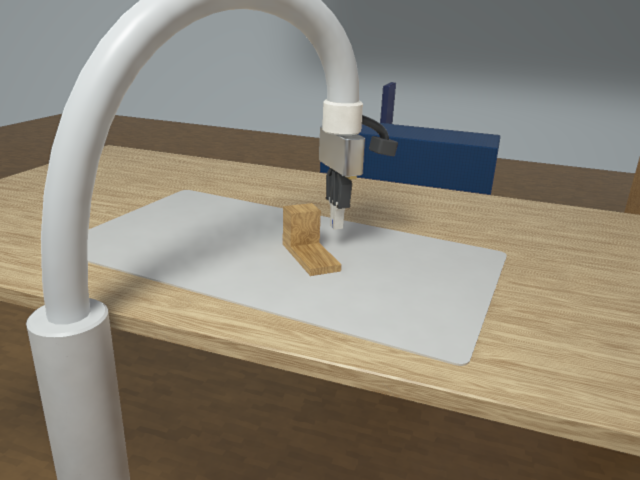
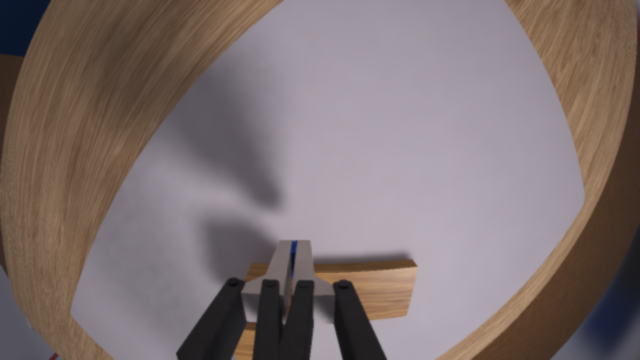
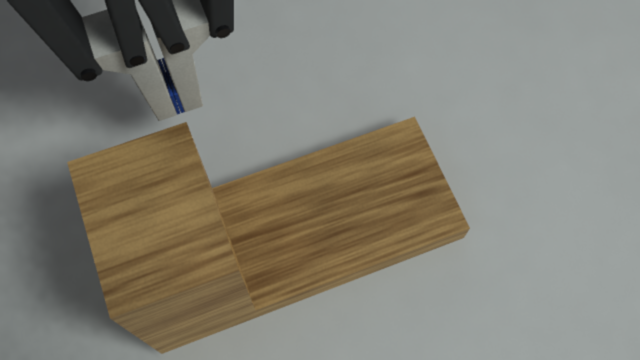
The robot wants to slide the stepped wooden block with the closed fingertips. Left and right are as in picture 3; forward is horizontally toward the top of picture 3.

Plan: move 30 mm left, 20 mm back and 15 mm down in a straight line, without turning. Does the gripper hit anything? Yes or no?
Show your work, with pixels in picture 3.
Path of the gripper's tip: (174, 95) to (99, 160)
Height above the table: 36 mm to 21 mm
Nothing is in the way.
Answer: No
